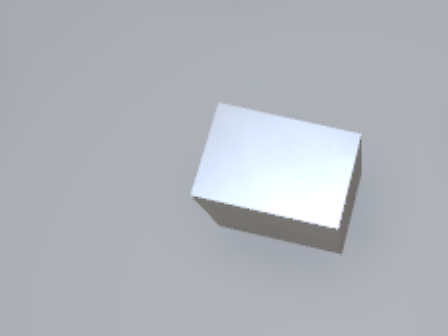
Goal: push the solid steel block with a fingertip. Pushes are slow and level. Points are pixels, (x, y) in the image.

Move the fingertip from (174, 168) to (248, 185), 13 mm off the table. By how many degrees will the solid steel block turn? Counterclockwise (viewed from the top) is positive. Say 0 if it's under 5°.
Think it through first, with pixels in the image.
In the image, it goes mostly right.
The center of mass is at (284, 183). Projected to the push's height, it's at (288, 194).
The push's line passes through the center of mass.
Pushing right, through the center of mass, slides it with almost no turn.
Answer: 0
